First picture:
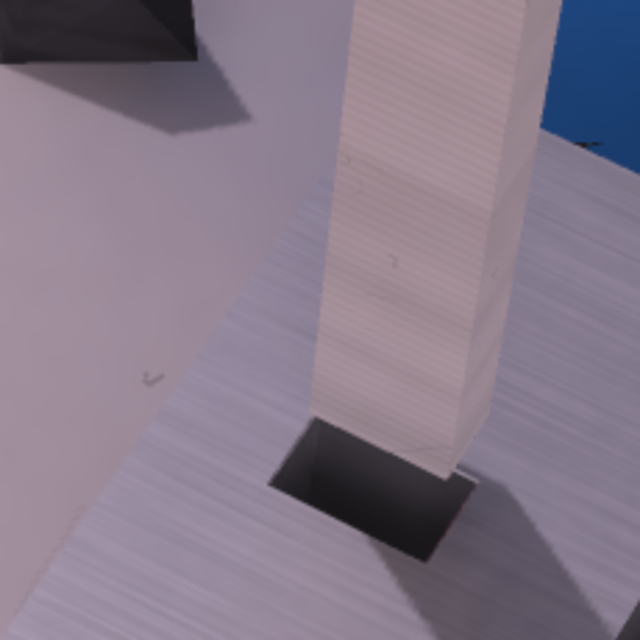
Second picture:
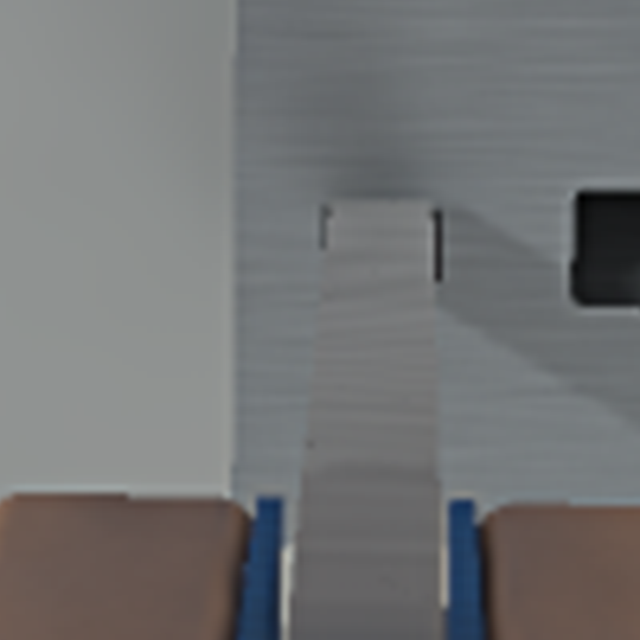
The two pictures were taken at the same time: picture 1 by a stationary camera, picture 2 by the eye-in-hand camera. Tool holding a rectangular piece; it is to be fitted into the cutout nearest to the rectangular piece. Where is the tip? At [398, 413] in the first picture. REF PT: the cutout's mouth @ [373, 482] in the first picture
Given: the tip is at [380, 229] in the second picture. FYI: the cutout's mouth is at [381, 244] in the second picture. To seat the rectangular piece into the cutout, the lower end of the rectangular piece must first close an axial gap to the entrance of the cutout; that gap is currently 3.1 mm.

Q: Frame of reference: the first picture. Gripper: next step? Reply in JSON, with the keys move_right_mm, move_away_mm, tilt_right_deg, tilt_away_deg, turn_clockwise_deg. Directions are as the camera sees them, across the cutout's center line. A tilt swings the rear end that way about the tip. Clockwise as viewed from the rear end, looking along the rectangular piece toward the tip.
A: {"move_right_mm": -0.6, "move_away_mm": -1.9, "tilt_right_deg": 1, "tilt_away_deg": 1, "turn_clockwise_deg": 0}
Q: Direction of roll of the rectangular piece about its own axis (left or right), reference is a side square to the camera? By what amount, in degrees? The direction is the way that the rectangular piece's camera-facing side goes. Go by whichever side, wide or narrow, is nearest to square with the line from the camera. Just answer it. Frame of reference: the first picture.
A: 21 degrees left
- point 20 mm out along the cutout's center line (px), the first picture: [417, 219]
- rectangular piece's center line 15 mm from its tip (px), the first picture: [426, 219]
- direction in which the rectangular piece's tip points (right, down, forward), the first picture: [-0.03, 0.47, 0.88]
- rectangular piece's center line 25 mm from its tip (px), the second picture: [375, 364]
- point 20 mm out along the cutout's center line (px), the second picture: [380, 340]
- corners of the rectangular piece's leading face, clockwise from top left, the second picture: [329, 200], [433, 202], [431, 259], [328, 256]
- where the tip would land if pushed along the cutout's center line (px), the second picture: [381, 216]
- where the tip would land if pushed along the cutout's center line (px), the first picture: [392, 451]
